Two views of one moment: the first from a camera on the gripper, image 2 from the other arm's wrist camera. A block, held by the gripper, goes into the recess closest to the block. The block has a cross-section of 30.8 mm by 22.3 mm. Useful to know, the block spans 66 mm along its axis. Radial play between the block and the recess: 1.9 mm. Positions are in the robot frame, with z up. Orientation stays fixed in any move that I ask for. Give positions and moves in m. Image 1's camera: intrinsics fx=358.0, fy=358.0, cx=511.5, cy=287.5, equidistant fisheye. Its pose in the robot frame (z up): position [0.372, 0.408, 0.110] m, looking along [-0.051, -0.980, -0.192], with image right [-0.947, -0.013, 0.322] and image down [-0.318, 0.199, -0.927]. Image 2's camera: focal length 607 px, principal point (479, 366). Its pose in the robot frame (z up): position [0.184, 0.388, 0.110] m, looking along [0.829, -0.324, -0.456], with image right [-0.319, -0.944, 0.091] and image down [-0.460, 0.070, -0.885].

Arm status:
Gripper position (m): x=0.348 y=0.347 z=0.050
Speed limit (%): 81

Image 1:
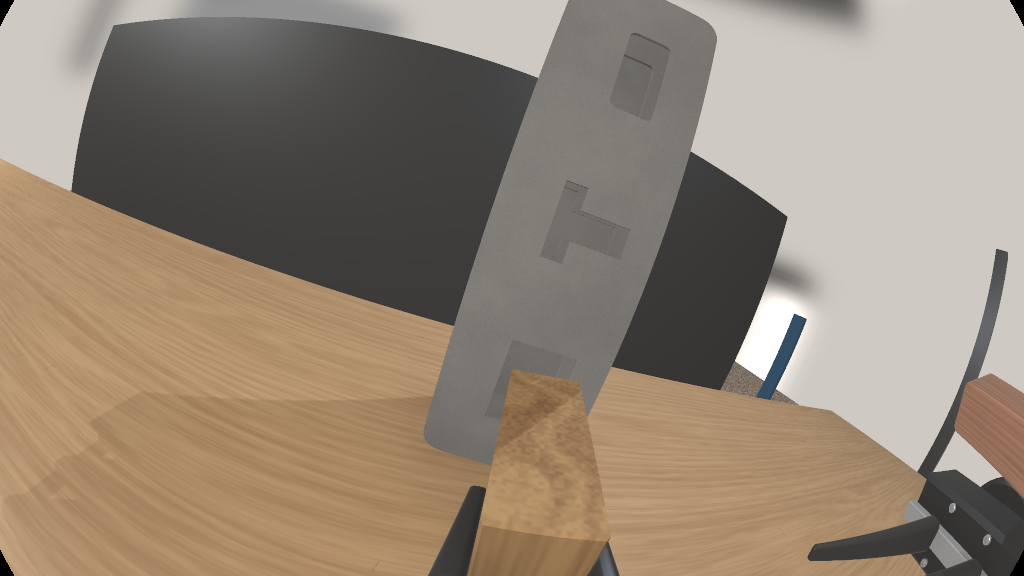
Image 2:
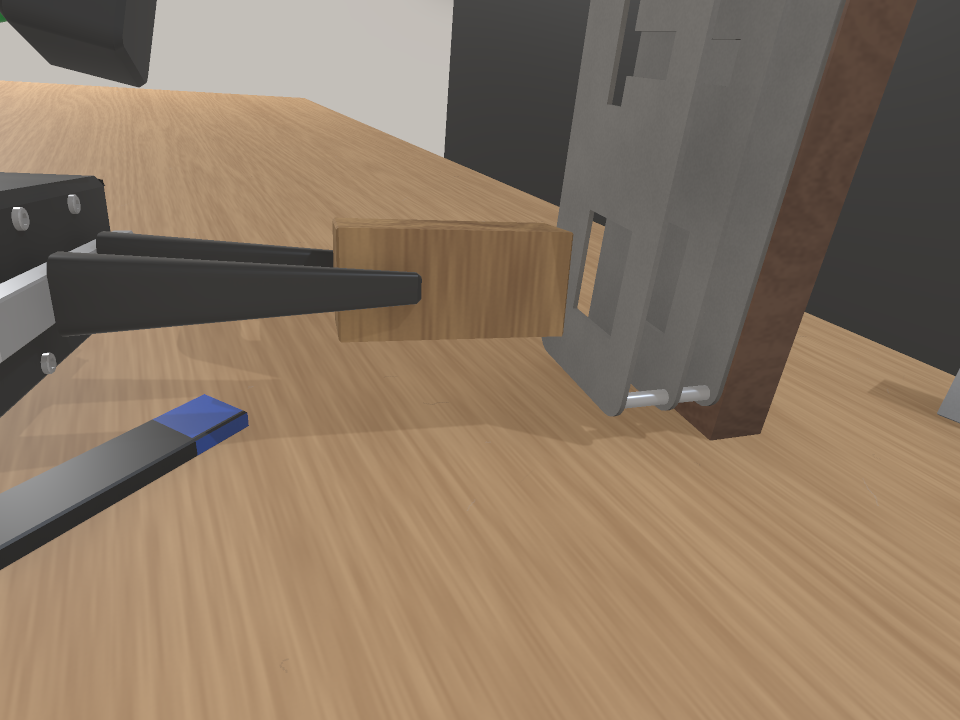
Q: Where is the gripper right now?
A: x=0.348 y=0.347 z=0.050

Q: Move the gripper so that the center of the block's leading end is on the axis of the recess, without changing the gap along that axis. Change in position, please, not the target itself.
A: x=0.002 y=0.000 z=0.001

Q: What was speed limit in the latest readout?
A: 81%
